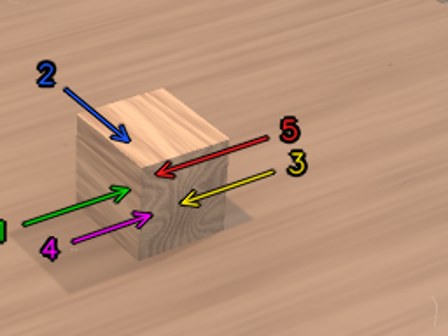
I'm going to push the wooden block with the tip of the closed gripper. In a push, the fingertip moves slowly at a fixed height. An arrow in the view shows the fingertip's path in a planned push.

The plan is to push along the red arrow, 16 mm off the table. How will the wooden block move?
It slides along with almost no turn.

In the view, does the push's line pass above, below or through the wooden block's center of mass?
Through it

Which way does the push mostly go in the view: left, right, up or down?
left

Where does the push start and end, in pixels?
From [266, 137] to [157, 174]
